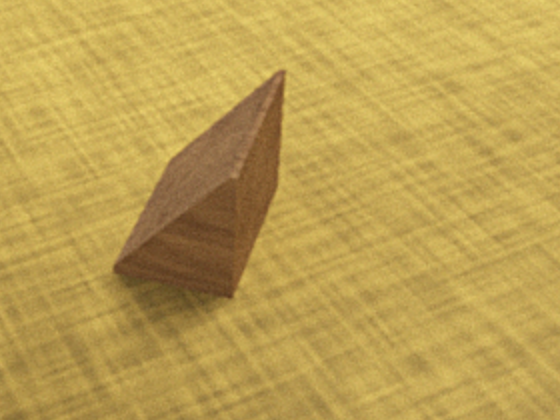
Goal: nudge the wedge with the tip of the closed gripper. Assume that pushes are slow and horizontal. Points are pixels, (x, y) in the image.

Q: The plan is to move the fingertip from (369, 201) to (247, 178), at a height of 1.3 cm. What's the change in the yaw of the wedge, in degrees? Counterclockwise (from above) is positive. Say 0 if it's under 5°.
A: 26
